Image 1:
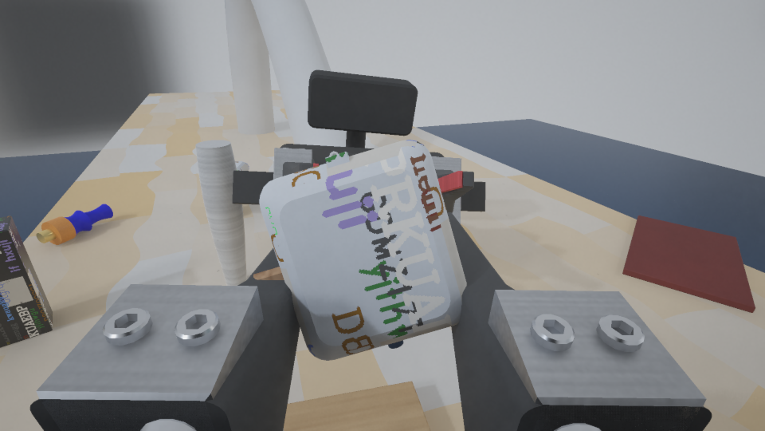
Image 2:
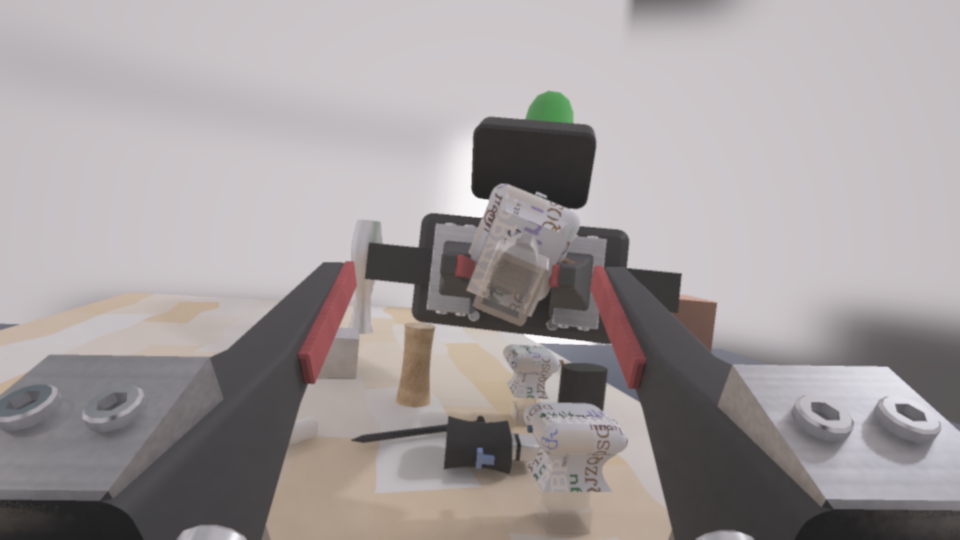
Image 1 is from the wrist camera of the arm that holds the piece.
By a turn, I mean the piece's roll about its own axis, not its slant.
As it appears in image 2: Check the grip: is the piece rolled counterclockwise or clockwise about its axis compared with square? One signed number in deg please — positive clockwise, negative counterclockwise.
+18
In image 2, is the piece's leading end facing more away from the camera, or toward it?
toward
